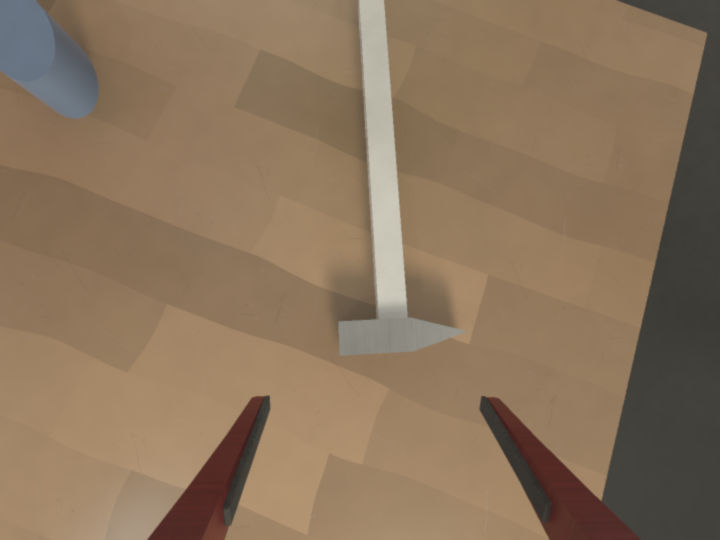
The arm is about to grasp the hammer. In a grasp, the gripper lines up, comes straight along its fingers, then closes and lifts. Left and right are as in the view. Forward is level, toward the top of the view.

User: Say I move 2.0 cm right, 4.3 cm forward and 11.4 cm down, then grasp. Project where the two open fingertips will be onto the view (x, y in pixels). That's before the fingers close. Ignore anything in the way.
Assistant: (341, 296) and (438, 298)

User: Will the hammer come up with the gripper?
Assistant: Yes.

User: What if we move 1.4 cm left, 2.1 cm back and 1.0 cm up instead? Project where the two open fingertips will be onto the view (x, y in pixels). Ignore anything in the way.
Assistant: (207, 493) and (450, 491)

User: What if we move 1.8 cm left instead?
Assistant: (212, 402) and (424, 402)

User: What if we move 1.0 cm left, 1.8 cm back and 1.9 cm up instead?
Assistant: (211, 497) and (476, 495)

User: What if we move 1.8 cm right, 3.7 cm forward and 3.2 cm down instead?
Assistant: (333, 292) and (486, 295)
